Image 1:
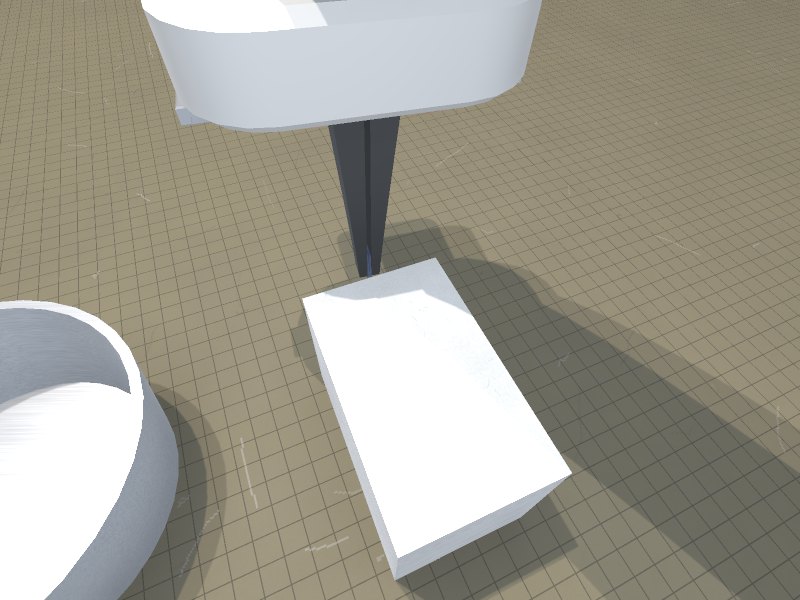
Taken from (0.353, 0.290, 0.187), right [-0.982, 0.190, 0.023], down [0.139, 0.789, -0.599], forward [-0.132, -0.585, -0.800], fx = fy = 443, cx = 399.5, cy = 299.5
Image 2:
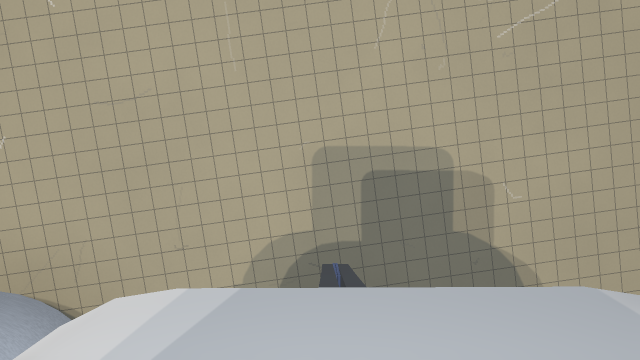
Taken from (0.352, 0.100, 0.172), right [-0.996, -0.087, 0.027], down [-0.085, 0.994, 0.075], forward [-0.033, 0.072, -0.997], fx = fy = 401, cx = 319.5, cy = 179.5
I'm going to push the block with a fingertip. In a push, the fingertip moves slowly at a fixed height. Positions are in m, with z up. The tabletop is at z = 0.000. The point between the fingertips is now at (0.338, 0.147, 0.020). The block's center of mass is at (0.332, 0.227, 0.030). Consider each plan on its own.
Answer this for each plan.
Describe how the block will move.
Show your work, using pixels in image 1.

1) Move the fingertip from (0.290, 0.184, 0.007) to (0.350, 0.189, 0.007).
Center of mass: (415, 412)
Path: (479, 332) to (357, 360)
Looking along the push, its line passes 0.040 m right of the center of mass.
Pushing on the right turns it counterclockwise.
Answer: It slides, and turns counterclockwise by about 40° (seen from above).

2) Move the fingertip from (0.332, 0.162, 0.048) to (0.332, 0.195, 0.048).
Center of mass: (415, 412)
Path: (384, 250) to (398, 314)
Looking along the push, its line passes 0.001 m right of the center of mass.
That leaves almost no lever to turn it.
Answer: It slides along with almost no turn.
